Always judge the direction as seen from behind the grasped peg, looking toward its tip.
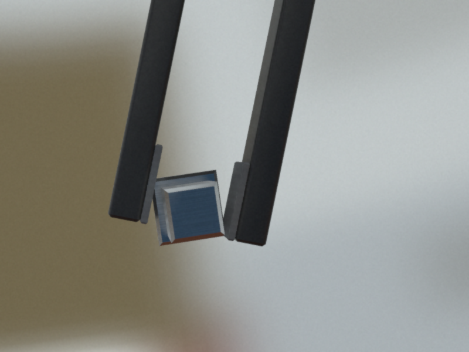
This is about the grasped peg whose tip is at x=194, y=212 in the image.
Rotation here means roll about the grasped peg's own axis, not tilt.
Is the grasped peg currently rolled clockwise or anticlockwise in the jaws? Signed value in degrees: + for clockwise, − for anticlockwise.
+20
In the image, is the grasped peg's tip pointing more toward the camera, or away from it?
Toward
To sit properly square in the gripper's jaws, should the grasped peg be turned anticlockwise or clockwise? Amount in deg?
20° anticlockwise
